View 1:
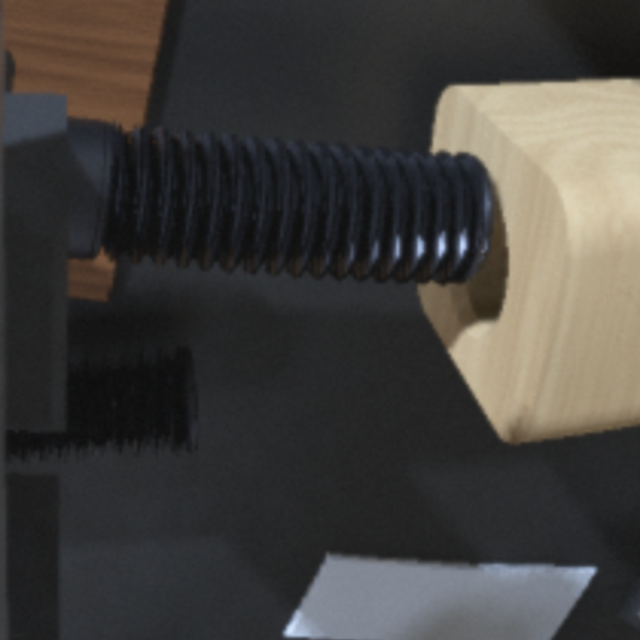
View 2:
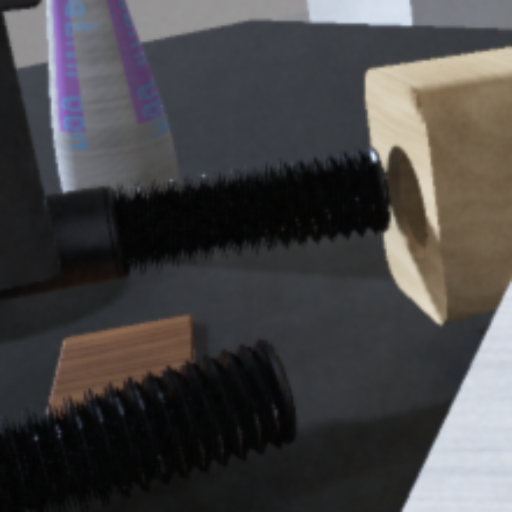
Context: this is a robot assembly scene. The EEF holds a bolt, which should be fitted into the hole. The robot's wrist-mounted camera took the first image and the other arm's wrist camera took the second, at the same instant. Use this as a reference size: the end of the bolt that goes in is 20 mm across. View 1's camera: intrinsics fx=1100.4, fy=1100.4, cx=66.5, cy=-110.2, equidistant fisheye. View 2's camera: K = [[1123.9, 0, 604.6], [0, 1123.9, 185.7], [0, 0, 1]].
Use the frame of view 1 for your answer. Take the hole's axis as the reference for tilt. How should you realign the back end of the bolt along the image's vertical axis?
Tilt it down
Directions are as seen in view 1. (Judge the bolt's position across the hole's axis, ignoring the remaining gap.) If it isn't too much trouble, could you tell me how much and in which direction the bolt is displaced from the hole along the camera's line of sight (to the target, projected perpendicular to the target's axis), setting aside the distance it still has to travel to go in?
5.1 mm toward the camera
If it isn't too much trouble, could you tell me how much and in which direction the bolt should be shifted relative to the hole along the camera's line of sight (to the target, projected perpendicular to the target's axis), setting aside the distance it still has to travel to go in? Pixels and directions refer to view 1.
5.1 mm away from the camera
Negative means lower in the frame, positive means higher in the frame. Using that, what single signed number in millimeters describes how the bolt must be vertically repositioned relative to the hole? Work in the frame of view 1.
-5.6 mm
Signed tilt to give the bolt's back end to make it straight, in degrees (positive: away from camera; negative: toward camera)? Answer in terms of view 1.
+4°
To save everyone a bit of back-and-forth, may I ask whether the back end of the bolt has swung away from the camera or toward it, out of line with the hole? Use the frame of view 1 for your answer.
Toward
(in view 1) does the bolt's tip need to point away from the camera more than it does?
no
